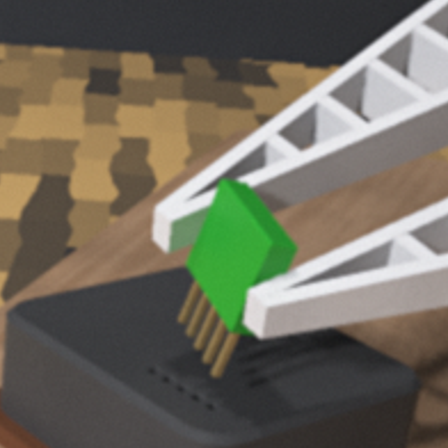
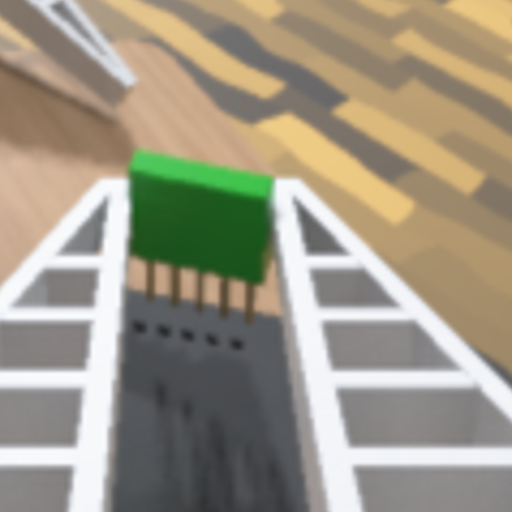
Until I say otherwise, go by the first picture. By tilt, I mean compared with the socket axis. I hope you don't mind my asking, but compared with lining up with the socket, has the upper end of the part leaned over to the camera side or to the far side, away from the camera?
Camera side

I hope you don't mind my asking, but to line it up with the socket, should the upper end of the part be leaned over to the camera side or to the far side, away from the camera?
Far side

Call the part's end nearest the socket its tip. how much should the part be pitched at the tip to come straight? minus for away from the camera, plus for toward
+5.6°

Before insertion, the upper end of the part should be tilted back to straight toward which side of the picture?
Left

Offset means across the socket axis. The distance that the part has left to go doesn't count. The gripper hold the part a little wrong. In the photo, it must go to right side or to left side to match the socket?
Left side

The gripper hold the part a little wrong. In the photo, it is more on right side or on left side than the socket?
Right side

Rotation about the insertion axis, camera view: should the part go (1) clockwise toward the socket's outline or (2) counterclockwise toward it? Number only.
2

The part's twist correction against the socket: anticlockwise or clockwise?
The twist correction is anticlockwise.

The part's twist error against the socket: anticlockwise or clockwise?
The twist error is clockwise.

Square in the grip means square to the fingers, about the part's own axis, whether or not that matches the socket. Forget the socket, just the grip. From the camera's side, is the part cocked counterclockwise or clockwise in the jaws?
clockwise

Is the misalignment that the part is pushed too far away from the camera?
Yes

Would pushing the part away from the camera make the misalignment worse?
Yes
